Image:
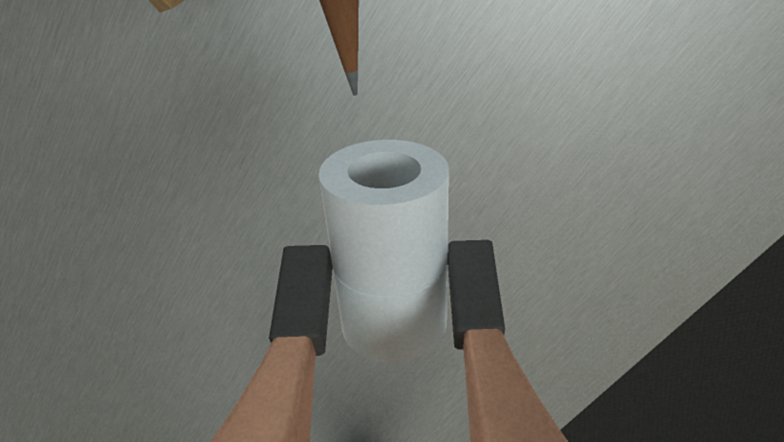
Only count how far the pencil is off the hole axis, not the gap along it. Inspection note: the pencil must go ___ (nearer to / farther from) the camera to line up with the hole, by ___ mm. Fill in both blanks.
Nearer to, 5.9 mm
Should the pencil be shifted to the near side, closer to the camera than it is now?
Yes
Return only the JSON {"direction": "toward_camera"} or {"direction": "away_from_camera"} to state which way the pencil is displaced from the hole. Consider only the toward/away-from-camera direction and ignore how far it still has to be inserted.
{"direction": "away_from_camera"}
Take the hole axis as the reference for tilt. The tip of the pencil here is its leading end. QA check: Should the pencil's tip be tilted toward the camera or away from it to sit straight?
The tip should be tilted 4° toward the camera.
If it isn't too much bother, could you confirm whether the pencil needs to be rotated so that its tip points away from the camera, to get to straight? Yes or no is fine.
No
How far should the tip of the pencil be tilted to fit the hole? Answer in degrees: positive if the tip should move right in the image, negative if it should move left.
-4°
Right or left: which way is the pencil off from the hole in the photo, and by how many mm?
Left, 4.2 mm
